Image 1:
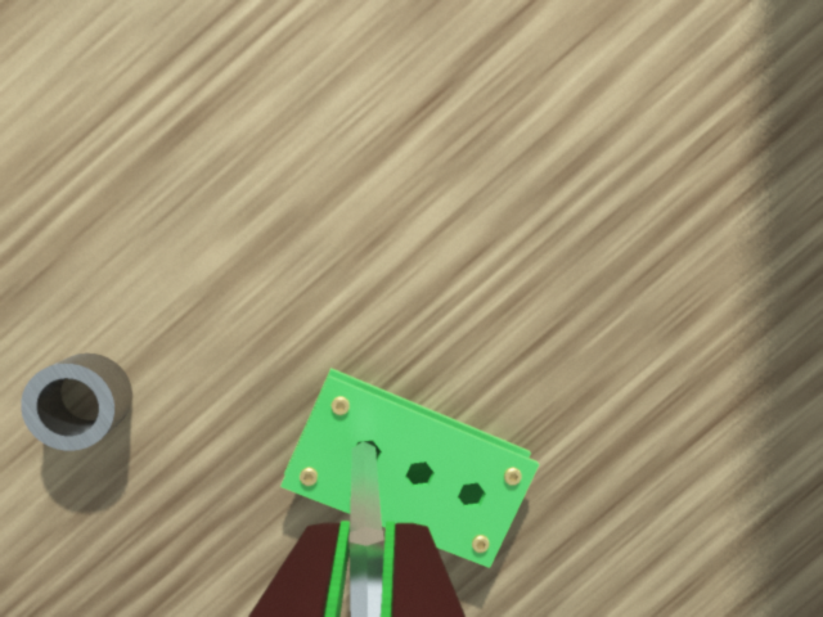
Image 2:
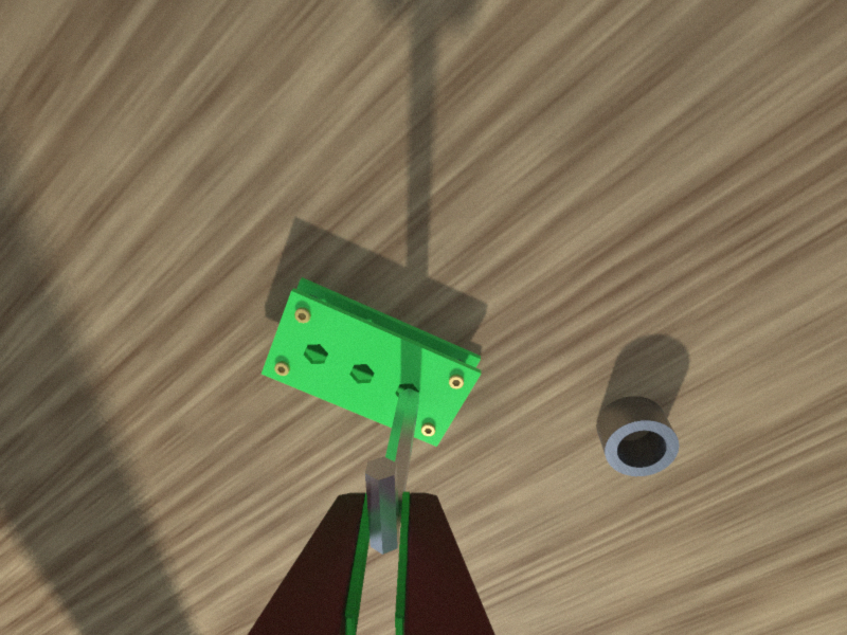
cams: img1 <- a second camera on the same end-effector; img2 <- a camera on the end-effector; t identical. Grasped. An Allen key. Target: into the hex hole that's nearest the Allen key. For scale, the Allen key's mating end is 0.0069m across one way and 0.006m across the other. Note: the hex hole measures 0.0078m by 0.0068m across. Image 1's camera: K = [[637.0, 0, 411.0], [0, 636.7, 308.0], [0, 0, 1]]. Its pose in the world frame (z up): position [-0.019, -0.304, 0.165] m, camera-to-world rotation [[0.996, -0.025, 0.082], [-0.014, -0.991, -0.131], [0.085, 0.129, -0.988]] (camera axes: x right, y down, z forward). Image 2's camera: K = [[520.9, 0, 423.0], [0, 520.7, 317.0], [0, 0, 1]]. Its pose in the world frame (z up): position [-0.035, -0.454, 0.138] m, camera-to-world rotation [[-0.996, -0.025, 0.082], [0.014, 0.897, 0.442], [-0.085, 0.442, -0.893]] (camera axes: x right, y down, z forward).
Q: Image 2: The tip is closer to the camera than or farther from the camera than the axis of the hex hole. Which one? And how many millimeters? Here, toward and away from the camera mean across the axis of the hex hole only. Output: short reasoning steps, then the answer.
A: Image 2: tip at (409, 396), hex hole at (407, 393)
Image 1: tip at (363, 453), hex hole at (366, 453)
Let g be the gap along the axis, d the offset away from image 2's camera, and s the offset to the right in image 2
s ≈ 0.8 mm
In image 2 it looks 1.0 mm out along the axis: 0.58 g + 0.82 d = 1.0
In image 1 it looks 0.0 mm out along the axis: 0.35 g - 0.92 d - 0.19 s = 0.0
Solving: g = 1.3 mm, d = 0.3 mm
=> farther, 0.3 mm
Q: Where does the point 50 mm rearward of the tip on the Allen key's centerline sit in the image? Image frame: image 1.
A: (366, 553)
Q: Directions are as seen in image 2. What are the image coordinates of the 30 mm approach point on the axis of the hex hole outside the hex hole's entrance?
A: (394, 460)
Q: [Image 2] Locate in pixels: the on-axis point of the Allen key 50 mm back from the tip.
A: (384, 528)
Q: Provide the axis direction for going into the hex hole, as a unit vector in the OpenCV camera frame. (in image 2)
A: [0.08, -0.44, 0.89]
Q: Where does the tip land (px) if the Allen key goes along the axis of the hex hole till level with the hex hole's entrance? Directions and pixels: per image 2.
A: (410, 394)
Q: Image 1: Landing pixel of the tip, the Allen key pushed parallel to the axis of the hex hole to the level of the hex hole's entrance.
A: (363, 452)
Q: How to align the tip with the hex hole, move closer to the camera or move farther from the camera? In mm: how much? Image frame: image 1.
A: farther, 0.4 mm
